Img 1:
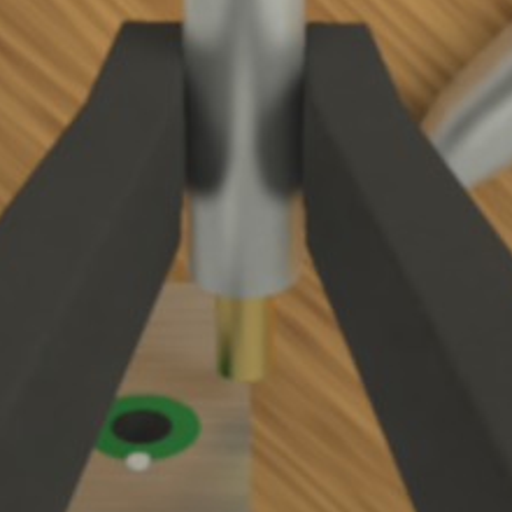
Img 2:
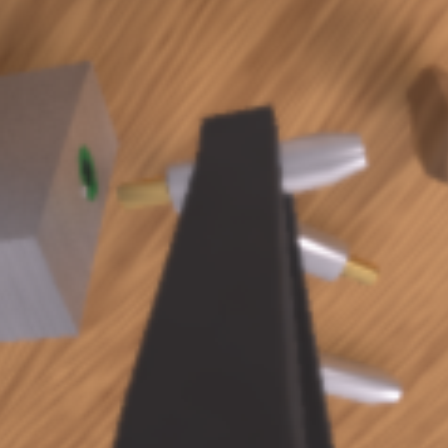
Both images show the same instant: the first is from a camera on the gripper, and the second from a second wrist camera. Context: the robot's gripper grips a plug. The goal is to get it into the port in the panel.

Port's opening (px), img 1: [141, 426]
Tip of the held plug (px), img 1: [244, 373]
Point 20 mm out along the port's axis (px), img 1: [138, 233]
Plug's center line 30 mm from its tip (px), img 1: [243, 76]
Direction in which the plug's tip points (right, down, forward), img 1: [0.01, 0.92, 0.38]
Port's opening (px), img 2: [87, 173]
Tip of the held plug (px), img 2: [120, 197]
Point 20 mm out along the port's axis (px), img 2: [191, 156]
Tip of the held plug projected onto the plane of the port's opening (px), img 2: [104, 199]
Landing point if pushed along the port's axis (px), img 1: [243, 401]

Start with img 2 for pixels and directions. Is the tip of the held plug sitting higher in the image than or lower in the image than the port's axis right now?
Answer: Lower

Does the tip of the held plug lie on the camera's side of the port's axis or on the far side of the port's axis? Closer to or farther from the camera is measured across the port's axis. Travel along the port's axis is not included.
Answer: Far side

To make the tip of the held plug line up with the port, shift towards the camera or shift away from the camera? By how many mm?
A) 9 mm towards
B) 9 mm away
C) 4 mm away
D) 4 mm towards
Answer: A

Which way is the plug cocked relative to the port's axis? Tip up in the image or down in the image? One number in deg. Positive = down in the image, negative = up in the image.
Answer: 1

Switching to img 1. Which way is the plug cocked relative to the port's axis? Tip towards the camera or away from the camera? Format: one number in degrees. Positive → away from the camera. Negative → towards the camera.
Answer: -1

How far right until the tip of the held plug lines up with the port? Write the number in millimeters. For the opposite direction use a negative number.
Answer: -9

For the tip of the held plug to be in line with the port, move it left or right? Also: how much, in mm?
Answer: Left, 9 mm
